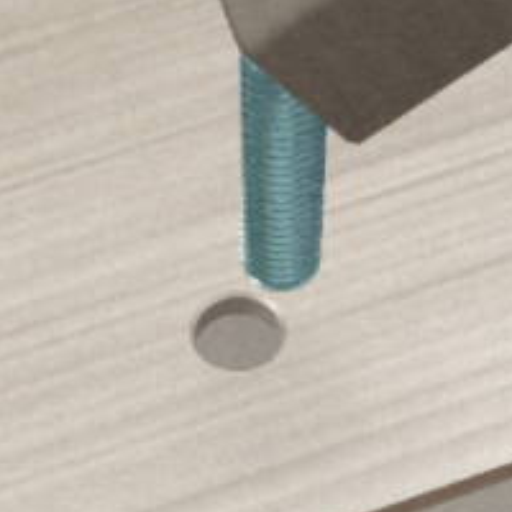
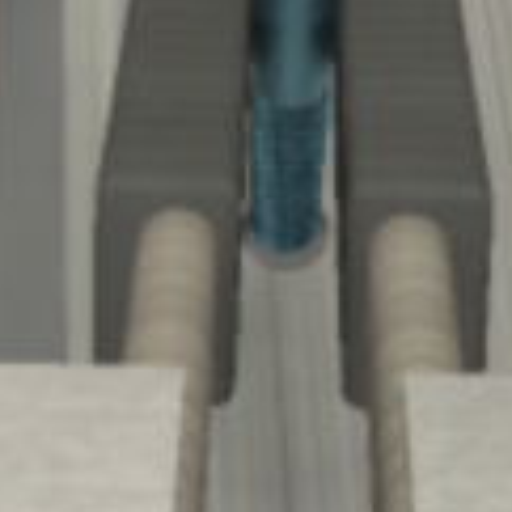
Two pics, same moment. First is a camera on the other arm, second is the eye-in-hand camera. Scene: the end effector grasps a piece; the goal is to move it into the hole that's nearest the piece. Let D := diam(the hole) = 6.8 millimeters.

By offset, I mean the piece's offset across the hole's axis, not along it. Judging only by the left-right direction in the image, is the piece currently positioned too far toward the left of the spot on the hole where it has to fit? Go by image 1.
No
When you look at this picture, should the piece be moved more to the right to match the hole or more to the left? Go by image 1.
left
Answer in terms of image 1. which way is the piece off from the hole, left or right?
right
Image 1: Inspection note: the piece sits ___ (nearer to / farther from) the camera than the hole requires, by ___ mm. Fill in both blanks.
Farther from, 1 mm
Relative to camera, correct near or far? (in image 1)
Near
